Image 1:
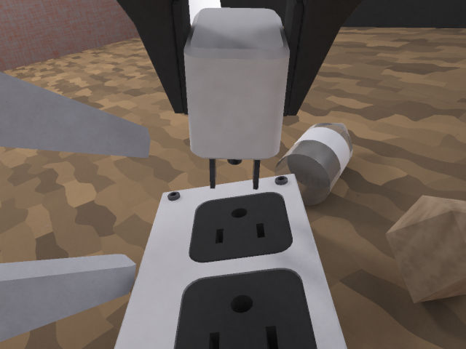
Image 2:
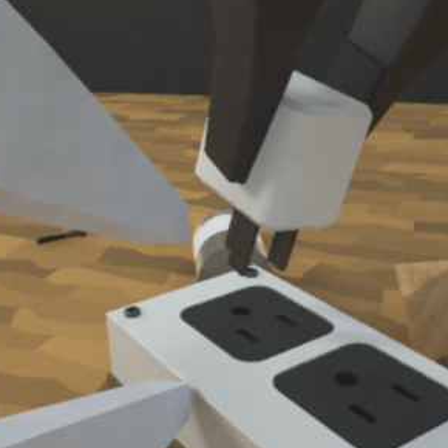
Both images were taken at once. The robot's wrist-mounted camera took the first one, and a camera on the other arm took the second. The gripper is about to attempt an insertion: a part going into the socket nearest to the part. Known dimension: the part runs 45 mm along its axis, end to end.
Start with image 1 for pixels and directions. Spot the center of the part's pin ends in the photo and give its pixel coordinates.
[234, 172]
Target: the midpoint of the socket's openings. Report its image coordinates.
[239, 223]
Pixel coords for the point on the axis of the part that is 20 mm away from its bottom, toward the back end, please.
[235, 116]
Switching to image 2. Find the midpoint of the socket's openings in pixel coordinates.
[254, 319]
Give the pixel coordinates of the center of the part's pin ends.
[244, 258]
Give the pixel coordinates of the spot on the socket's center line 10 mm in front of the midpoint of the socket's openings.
[255, 285]
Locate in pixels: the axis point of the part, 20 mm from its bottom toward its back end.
[265, 187]
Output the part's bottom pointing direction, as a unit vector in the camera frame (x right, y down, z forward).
[-0.19, 0.84, 0.52]
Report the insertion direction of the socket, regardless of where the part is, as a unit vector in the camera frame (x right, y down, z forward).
[0.05, 0.88, 0.47]
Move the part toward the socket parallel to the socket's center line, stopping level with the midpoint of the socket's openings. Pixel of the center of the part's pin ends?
[244, 310]
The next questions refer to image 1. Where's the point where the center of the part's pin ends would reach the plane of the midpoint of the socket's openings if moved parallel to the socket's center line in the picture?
[242, 213]
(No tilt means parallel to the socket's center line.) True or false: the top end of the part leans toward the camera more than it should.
True
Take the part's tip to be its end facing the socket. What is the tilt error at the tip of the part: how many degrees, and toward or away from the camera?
11° away from the camera
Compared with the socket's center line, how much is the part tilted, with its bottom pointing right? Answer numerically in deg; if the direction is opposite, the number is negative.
-9
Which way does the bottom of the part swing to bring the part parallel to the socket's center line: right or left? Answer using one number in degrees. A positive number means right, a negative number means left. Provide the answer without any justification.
9
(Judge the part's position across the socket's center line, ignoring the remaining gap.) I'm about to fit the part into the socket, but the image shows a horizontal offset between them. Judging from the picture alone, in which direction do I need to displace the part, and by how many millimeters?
Left, 1.4 mm.
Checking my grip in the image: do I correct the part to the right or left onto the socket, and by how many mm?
Left, 1.4 mm
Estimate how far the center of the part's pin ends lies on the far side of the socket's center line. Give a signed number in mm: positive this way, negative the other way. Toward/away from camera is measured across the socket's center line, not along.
5.5
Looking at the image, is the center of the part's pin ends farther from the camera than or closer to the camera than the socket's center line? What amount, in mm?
5.5 mm farther
